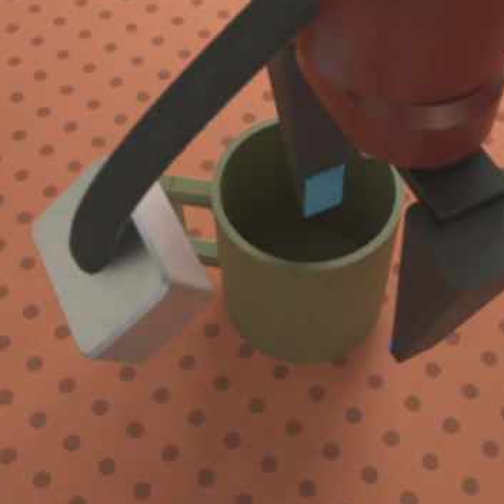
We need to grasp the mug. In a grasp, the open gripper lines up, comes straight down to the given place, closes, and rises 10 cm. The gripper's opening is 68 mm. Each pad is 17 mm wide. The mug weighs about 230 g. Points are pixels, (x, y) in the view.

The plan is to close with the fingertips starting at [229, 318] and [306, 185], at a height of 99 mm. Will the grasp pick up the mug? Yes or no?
No
